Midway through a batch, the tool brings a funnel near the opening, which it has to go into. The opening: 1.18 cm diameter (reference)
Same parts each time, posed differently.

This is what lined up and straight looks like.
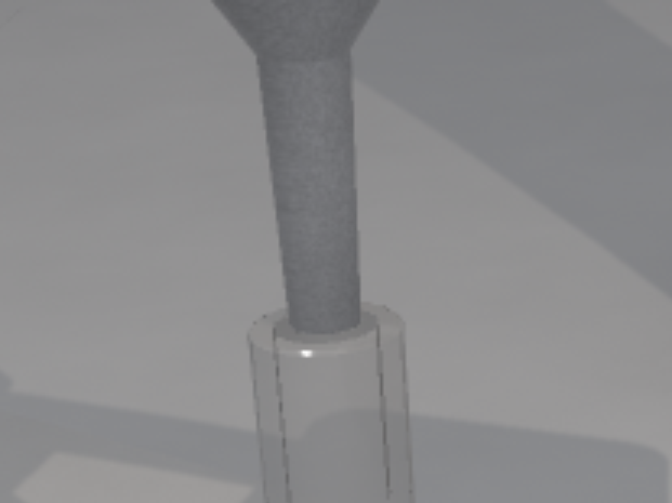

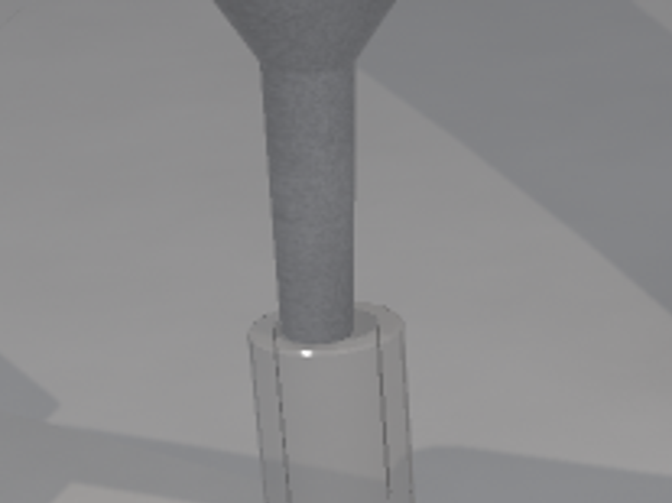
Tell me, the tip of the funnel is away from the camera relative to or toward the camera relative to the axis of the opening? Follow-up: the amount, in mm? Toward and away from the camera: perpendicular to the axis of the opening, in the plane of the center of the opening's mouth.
toward, 3 mm

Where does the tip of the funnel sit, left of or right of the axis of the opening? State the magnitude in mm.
left, 1 mm

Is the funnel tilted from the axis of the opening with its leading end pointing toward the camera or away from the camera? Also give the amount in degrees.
away, 2°

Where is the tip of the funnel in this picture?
[317, 330]

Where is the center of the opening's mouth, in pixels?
[325, 325]

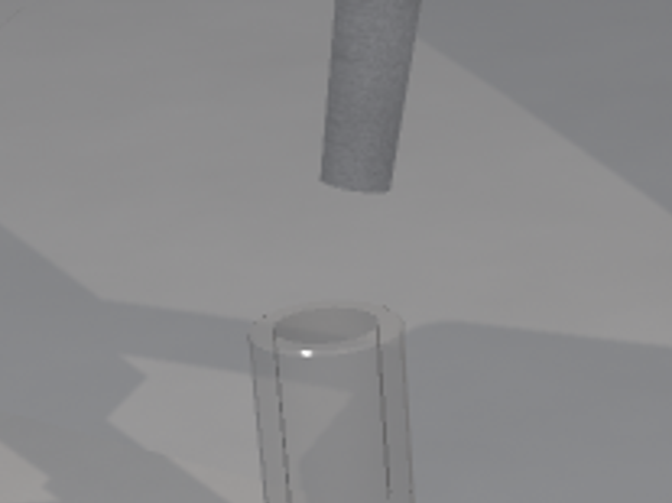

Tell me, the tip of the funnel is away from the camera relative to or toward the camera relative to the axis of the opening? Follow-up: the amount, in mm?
away, 12 mm

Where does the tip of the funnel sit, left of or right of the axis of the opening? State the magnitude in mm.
right, 5 mm

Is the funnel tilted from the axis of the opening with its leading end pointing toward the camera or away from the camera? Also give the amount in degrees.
toward, 5°

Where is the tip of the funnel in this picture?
[355, 184]

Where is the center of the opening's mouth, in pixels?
[325, 325]

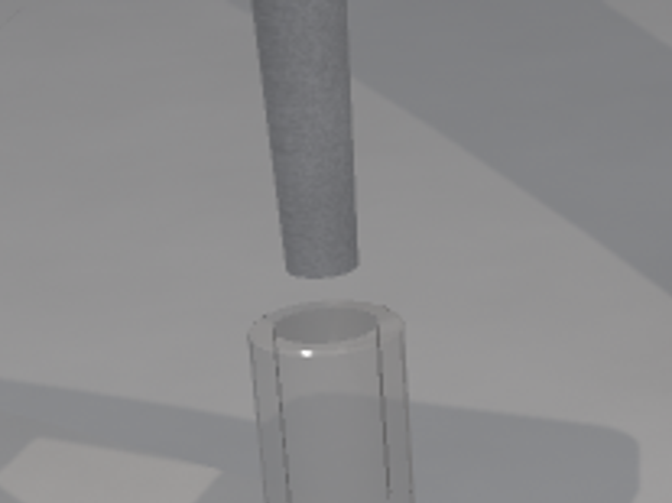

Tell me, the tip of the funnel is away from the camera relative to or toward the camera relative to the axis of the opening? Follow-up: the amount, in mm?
0 mm

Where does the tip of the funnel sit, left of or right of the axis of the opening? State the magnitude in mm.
0 mm

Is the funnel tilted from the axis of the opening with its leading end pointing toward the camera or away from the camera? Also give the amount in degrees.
0°

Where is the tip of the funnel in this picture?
[322, 266]

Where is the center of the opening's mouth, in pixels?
[325, 325]

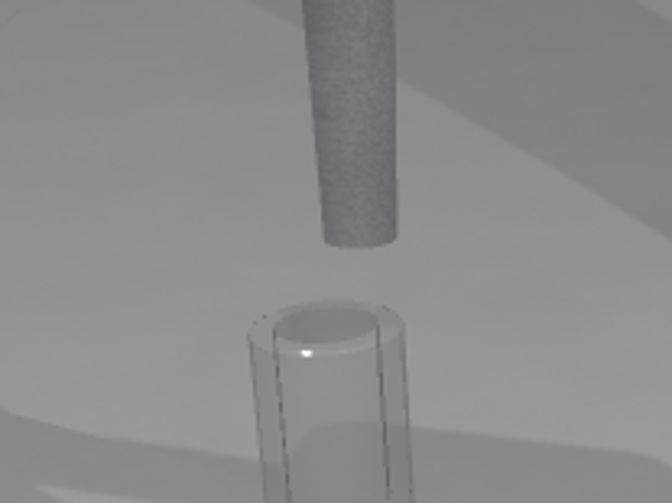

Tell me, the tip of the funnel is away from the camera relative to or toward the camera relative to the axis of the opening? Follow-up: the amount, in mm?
toward, 2 mm

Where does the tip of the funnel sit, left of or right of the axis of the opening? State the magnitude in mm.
right, 5 mm

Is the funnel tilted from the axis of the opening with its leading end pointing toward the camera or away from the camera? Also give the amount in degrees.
toward, 3°

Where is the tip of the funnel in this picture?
[360, 238]

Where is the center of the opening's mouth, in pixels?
[325, 325]

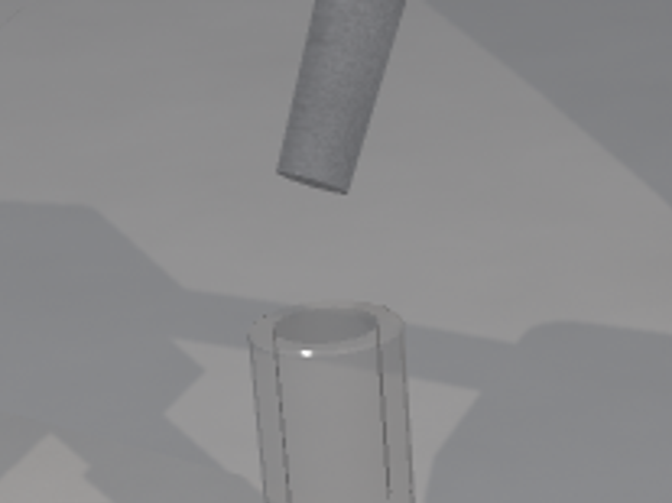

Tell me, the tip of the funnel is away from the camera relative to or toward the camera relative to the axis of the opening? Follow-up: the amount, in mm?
toward, 2 mm

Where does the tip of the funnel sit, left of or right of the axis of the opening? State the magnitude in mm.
0 mm

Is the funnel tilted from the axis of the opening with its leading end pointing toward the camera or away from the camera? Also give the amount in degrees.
toward, 22°

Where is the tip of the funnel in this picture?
[312, 183]

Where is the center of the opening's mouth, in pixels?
[325, 325]

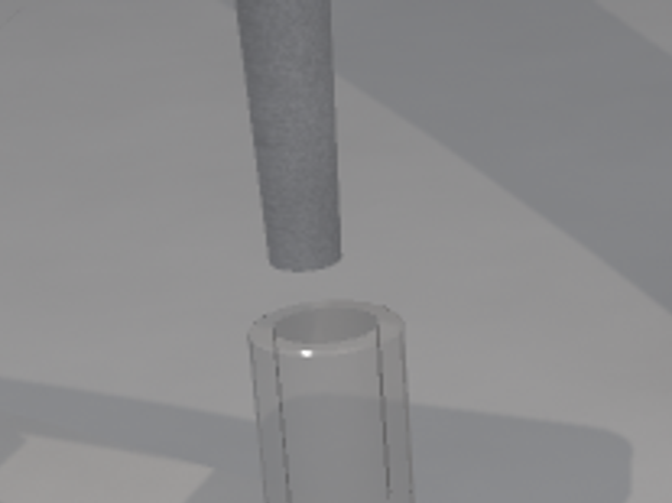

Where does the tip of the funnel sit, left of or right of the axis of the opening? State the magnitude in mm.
left, 2 mm

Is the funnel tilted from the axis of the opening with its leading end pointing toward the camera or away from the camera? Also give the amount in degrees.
away, 2°

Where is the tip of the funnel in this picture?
[305, 258]

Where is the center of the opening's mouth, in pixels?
[325, 325]

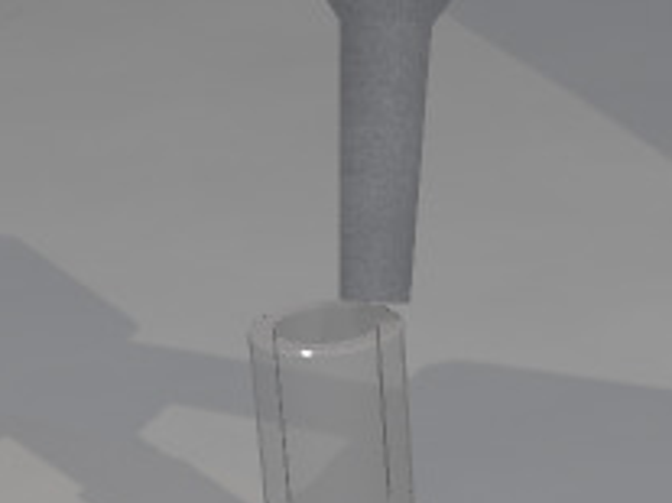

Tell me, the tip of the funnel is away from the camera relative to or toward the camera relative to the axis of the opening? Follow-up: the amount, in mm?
away, 2 mm

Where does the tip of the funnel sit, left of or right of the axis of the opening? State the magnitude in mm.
right, 6 mm

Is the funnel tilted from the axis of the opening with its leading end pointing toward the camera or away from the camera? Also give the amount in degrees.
toward, 18°

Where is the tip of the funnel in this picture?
[374, 302]

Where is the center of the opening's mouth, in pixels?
[325, 325]
